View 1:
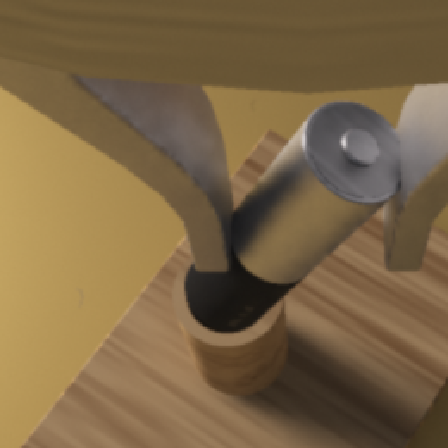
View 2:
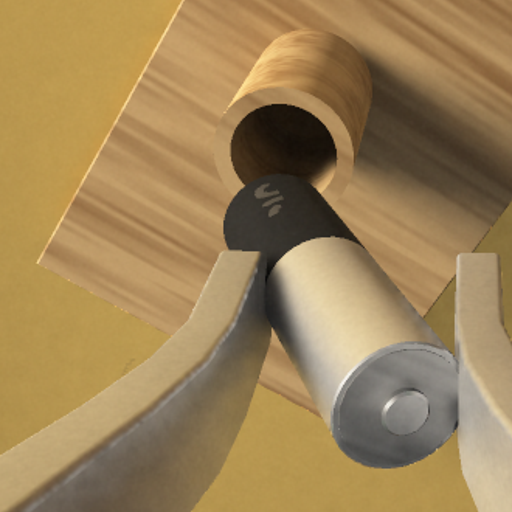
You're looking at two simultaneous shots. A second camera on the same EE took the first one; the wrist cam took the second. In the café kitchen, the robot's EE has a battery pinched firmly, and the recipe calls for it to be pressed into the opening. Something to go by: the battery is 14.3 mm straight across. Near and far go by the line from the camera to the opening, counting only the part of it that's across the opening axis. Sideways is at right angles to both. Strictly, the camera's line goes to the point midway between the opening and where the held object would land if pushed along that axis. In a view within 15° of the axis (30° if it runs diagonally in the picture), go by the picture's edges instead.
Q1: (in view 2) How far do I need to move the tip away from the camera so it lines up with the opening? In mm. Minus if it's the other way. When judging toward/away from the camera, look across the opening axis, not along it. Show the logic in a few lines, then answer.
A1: View 2: tip at (276, 223), opening at (283, 155)
View 1: tip at (225, 291), opening at (228, 293)
Let g be the gap along the axis, d the offset away from view 2's camera, and s the offset to the right in view 2
s ≈ 2.6 mm
In view 2 it looks 8.8 mm out along the axis: 0.38 g + 0.92 d - 0.02 s = 8.8
In view 1 it looks 0.4 mm out along the axis: 0.37 g - 0.74 d - 0.56 s = 0.4
Solving: g = 13.3 mm, d = 4.1 mm
So: -4.1
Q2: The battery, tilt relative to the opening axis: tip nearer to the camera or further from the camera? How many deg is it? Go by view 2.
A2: Further, 11°
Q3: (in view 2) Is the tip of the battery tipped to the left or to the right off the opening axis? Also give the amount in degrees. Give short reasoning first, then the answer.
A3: Tip at (276, 223)
50 mm back along its center line: (402, 408)
If it were straight, that would be at (191, 437)
The difference has a component of 183.5 px to the right
At about 10.45 px/mm, that's 183.5 / 10.45 = 17.6 mm
Its tail end leans asin(17.6 / 50) = 21° that way, so its tip points to the left
So: Left, 21°
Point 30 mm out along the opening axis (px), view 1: (213, 222)
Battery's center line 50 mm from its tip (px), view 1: (357, 150)
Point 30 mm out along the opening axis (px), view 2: (245, 243)
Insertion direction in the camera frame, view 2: [0.00, -0.46, 0.89]
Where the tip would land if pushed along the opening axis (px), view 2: (290, 186)
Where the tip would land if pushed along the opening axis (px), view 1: (231, 318)
